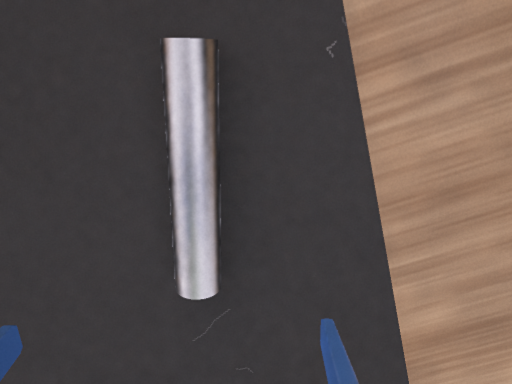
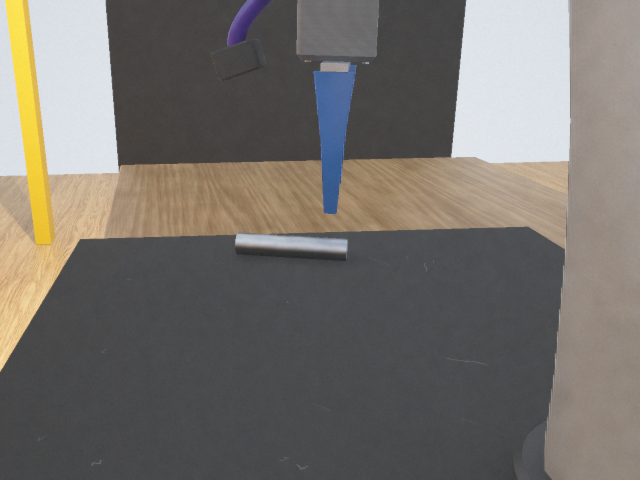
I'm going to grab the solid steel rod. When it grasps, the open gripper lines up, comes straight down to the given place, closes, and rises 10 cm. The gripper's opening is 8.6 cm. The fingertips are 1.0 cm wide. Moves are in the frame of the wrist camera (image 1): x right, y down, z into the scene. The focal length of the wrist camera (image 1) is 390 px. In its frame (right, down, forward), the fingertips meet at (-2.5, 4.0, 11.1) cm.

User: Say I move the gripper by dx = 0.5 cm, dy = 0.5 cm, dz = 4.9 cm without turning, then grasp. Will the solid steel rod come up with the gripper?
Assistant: No.

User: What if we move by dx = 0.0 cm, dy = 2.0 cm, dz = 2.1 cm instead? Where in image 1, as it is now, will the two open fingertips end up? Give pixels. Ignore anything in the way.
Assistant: (57, 372) and (310, 367)

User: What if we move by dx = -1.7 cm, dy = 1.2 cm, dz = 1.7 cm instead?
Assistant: (0, 352) and (260, 347)
